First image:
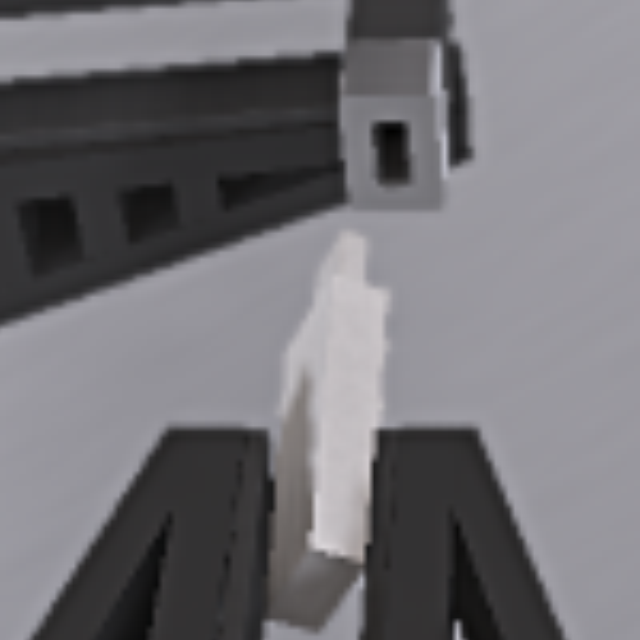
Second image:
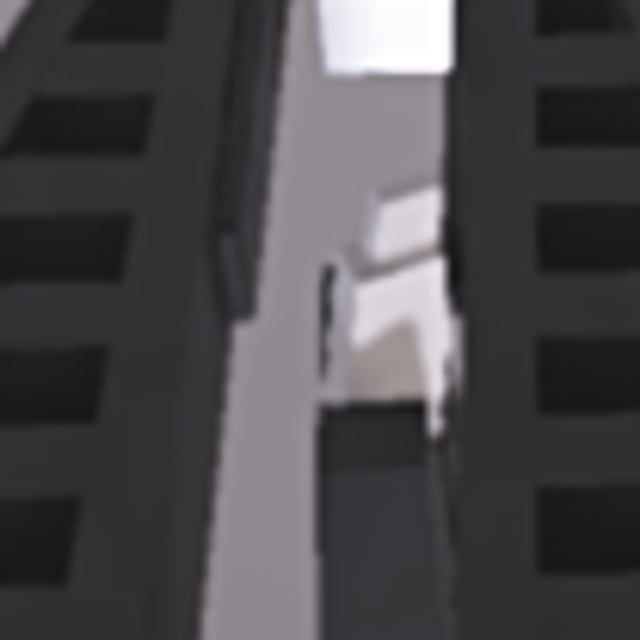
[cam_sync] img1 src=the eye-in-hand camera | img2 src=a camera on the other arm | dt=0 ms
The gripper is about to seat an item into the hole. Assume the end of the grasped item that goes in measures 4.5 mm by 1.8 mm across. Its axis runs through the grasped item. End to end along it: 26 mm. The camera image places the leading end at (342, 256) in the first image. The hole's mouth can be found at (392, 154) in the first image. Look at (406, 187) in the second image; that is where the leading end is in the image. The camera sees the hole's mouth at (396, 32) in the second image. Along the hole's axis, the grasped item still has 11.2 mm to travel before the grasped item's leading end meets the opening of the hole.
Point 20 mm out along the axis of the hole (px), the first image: (377, 345)
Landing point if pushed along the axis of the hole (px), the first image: (352, 154)
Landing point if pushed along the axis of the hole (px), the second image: (396, 61)

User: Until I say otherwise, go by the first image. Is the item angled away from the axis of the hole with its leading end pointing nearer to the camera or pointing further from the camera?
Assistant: Nearer

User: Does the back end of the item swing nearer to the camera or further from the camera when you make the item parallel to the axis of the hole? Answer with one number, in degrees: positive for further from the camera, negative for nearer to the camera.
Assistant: -8
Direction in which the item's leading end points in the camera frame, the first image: [-0.01, -0.74, 0.67]
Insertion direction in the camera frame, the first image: [-0.02, -0.64, 0.77]
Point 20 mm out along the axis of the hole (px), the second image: (412, 248)

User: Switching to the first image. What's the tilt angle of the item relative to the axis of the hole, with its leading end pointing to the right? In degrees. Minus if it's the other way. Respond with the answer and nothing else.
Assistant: -1

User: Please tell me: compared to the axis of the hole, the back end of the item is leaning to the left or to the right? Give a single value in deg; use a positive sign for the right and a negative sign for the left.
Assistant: +1

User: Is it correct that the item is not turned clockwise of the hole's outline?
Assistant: No

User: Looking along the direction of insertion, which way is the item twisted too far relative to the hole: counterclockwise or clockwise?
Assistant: clockwise
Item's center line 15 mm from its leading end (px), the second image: (388, 340)

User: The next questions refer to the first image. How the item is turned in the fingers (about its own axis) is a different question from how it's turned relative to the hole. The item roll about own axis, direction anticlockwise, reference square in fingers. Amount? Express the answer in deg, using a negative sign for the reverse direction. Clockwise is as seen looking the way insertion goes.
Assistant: -26
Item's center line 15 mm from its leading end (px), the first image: (327, 437)

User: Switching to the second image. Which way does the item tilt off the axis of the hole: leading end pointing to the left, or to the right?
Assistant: Right
